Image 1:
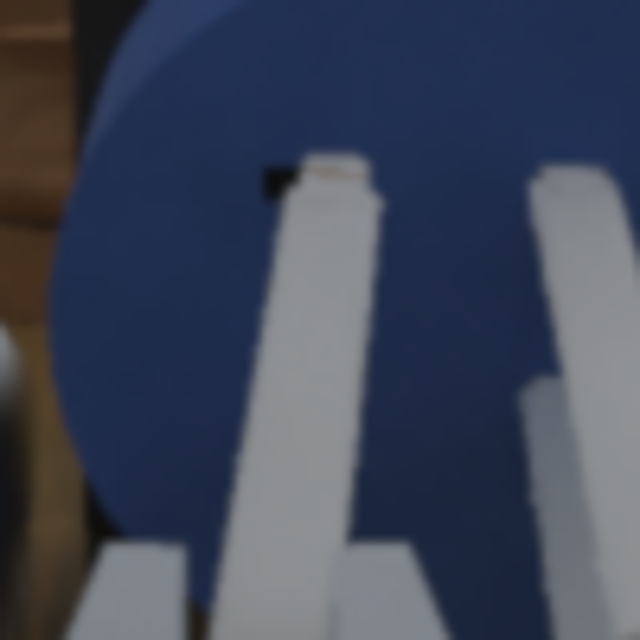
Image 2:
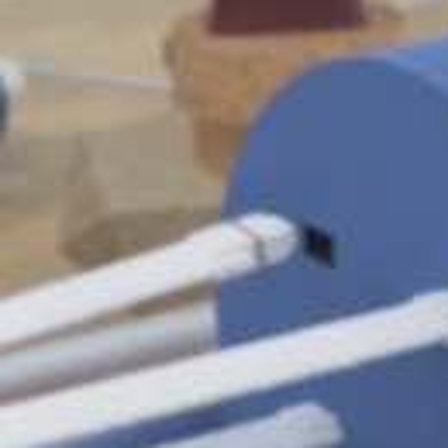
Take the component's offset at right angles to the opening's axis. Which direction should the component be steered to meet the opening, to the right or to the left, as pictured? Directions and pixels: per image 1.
It should be steered to the left.
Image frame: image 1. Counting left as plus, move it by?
3.2 mm
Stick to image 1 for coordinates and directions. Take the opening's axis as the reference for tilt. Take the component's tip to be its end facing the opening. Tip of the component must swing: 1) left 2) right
1
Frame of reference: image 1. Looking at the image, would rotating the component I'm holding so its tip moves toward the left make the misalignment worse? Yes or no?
No
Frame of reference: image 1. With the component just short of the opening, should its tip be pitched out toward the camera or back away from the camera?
Back away from the camera
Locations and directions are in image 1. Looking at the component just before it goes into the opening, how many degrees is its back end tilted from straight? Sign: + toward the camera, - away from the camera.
-6°
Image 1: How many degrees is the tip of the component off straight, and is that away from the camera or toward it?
6°, toward the camera
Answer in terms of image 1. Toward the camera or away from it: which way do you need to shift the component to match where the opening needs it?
Away
